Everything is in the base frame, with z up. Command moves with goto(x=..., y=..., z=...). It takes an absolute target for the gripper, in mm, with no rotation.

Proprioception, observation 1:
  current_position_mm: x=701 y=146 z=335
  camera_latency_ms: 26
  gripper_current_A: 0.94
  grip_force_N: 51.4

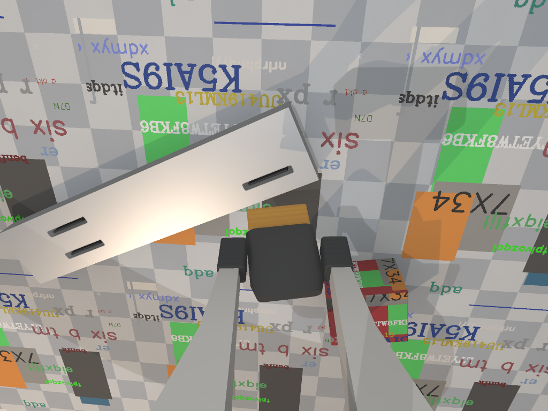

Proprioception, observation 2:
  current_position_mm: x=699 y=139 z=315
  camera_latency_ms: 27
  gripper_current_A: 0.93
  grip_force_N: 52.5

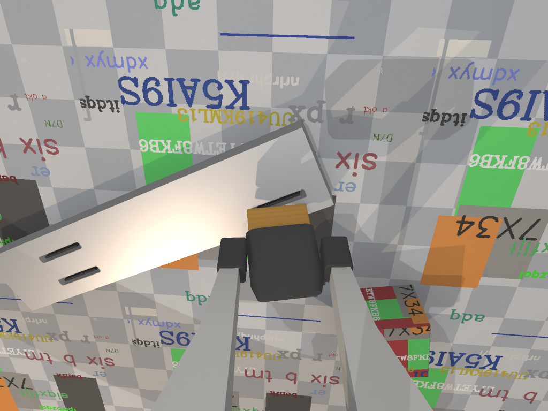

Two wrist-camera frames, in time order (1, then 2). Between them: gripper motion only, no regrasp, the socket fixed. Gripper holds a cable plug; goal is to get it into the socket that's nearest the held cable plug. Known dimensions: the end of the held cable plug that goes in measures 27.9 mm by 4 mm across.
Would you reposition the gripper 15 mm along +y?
goto(x=699, y=154, z=315)
